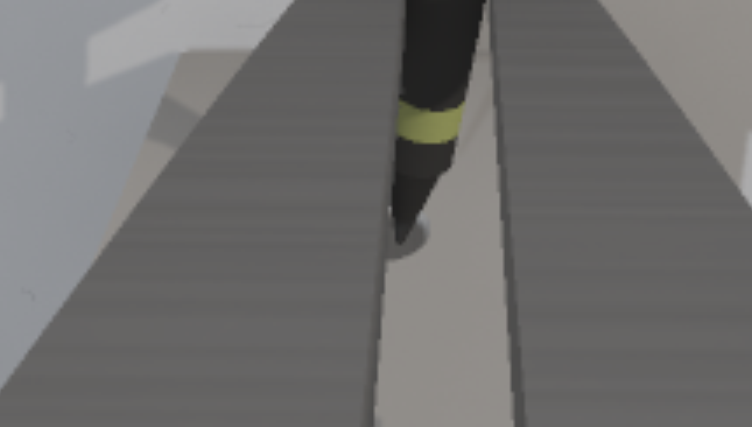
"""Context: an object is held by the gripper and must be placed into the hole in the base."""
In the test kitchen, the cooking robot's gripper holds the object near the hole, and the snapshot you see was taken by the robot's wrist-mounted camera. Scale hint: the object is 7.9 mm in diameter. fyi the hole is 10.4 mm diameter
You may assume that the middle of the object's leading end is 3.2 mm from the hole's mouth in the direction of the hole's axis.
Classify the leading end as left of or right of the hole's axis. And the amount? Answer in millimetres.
2.0 mm right
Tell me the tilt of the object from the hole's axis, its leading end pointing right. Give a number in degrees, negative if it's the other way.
-9
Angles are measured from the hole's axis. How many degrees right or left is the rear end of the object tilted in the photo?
9° right.
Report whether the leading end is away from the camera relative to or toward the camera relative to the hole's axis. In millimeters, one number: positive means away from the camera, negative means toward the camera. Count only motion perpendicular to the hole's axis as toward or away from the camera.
-6.6
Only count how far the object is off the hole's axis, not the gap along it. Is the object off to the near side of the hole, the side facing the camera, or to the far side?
near
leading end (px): [399, 242]
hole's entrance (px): [381, 228]
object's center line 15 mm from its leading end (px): [421, 131]
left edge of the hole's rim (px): [338, 230]
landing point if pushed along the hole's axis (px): [399, 265]
